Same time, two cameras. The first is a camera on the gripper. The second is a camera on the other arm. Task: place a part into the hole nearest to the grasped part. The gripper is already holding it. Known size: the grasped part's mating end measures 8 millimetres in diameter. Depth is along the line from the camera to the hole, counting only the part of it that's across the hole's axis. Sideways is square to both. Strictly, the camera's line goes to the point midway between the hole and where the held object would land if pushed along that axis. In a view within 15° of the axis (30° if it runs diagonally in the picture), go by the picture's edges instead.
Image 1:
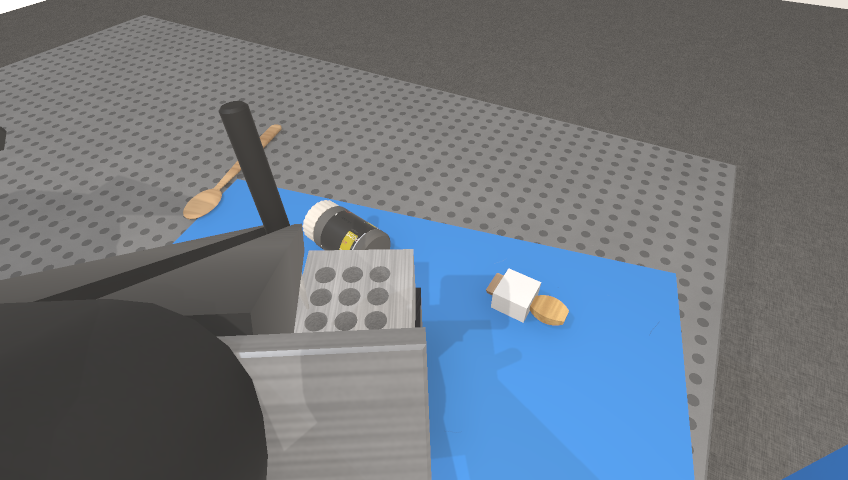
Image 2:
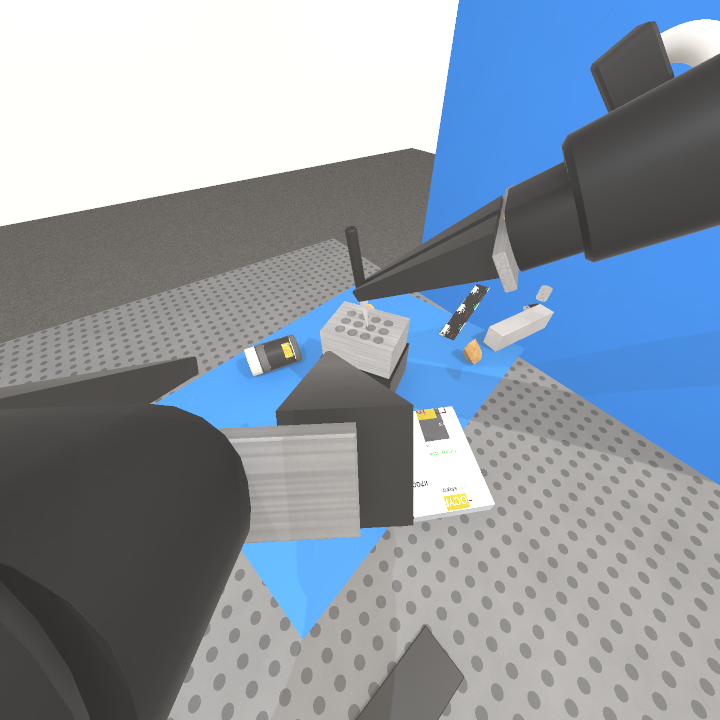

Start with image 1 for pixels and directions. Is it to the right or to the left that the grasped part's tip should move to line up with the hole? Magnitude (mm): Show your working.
Tip at (307, 308), hole at (316, 321)
Gap along the axis ≈ 14.9 mm
Pushed straight in, it lands at (314, 326)
Its miss has a component of 3.2 px to the left
Scale that way ≈ 2.18 px/mm
Offset = 3.2 / 2.18 = 1.5 mm
So: 1.5 mm right
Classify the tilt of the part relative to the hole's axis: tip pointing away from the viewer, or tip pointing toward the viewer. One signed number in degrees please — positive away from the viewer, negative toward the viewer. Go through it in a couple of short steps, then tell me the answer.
If it were straight, the part would be seen about 38° from end-on
It's seen about 46° from end-on
Its back end leans 46 - 38 = 8° away from the viewer, so its tip points toward the viewer
So: -8
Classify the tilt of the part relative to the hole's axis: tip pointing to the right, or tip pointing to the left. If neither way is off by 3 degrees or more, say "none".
none
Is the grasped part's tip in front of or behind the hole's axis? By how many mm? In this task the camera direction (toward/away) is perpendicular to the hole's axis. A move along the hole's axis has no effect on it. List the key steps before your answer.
Image 1: tip at (307, 308), hole at (316, 321)
Image 2: tip at (367, 325), hole at (365, 336)
Let g be the gap along the axis, d the offset away from image 1's camera, and s the offset to the right in image 1
s ≈ -1.5 mm
In image 1 it looks 7.0 mm out along the axis: 0.59 g + 0.81 d = 7.0
In image 2 it looks 10.2 mm out along the axis: 0.74 g - 0.03 d + 0.67 s = 10.2
Solving: g = 15.0 mm, d = -2.3 mm
So: 2.3 mm in front
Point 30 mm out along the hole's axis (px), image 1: (302, 283)
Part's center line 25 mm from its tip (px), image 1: (292, 267)
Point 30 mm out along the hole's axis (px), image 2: (365, 312)
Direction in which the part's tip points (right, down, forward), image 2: [0.15, 0.67, 0.72]
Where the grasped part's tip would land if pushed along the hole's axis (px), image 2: (367, 337)
